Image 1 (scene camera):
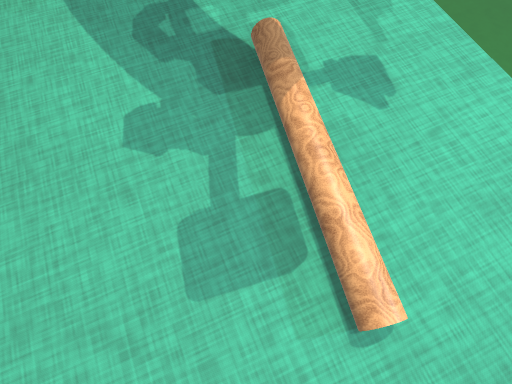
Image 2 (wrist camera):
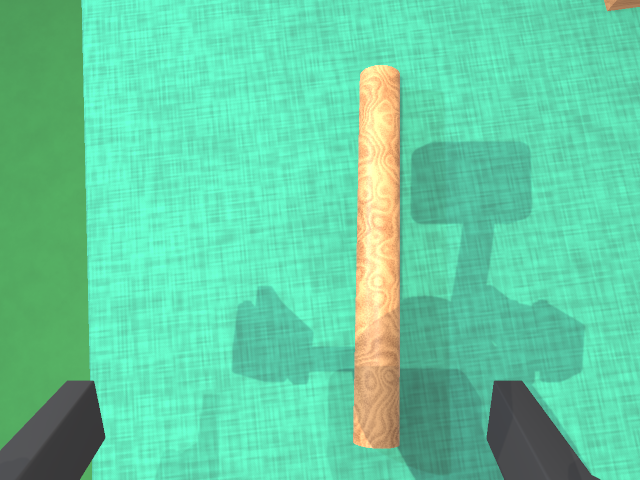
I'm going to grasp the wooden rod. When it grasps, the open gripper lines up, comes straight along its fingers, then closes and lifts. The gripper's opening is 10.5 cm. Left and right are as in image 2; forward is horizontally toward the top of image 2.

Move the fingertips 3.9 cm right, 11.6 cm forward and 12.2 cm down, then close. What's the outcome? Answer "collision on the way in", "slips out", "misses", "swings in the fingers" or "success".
success

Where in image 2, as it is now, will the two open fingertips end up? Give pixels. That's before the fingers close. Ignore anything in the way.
[287, 161] and [472, 159]

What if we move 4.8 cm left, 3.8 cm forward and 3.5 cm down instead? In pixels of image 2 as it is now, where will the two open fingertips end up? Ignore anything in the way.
[23, 283] and [314, 282]

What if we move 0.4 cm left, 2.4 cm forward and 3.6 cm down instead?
[144, 321] and [441, 320]

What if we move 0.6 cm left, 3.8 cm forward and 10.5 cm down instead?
[195, 297] and [403, 296]
